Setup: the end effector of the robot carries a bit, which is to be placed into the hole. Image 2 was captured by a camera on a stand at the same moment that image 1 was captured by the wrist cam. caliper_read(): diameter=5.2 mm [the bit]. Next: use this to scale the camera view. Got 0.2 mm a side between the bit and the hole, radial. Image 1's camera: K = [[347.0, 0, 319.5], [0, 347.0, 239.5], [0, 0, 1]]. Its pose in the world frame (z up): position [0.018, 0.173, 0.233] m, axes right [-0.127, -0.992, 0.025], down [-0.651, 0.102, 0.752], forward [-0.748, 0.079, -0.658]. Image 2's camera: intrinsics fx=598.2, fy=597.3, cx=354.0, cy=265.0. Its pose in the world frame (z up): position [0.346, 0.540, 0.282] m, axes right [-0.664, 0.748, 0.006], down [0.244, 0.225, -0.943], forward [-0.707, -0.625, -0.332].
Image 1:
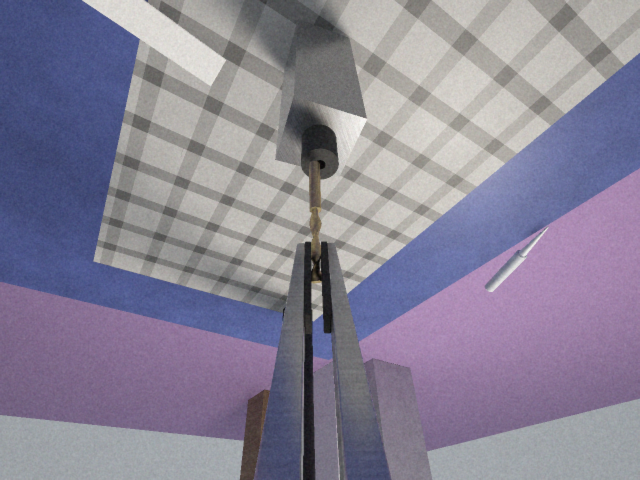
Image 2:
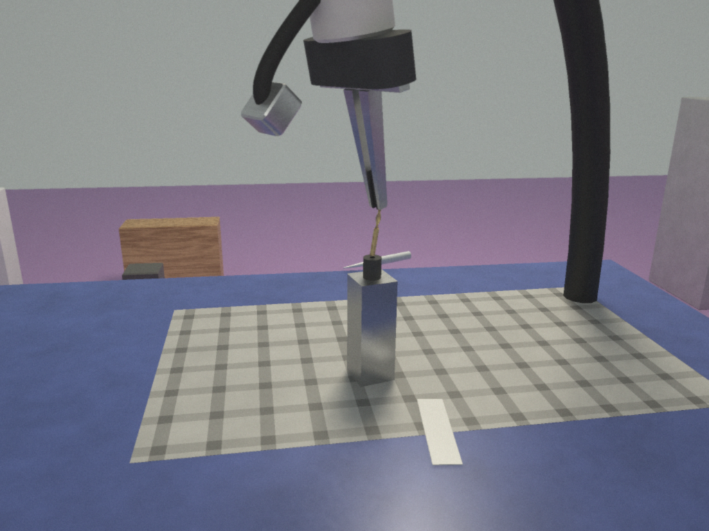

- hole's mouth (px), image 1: [319, 164]
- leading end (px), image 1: [314, 163]
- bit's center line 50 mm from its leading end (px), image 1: [316, 257]
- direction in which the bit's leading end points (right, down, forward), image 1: [-0.02, -0.87, 0.50]
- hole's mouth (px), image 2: [372, 257]
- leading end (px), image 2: [372, 255]
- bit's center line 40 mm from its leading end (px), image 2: [378, 215]
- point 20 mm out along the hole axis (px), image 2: [372, 237]
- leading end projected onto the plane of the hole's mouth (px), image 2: [372, 258]
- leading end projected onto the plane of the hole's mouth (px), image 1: [314, 160]

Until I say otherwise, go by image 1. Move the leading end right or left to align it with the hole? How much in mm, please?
right, 2.7 mm

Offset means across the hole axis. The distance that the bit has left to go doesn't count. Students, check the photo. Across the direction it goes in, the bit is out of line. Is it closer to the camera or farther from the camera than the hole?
Closer

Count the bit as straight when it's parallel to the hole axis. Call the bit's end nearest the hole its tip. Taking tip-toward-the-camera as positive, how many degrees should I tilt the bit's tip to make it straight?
-11 degrees

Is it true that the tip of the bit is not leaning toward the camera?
No
